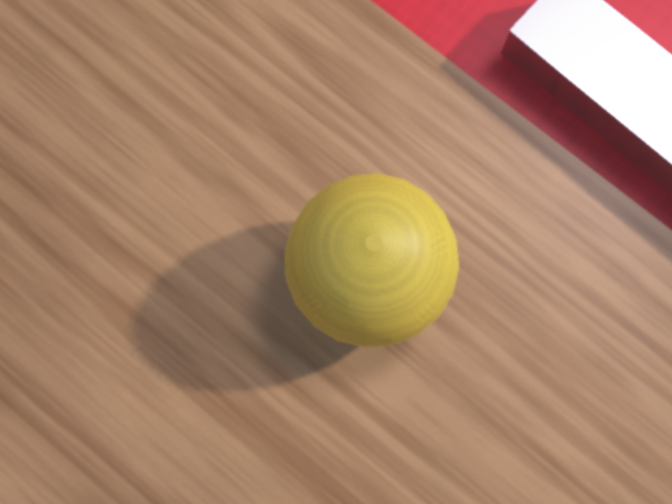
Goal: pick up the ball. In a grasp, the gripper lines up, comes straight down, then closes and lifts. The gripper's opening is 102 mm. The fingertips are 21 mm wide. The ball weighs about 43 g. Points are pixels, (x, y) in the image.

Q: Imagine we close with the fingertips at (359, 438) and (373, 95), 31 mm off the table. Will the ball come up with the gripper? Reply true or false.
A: true
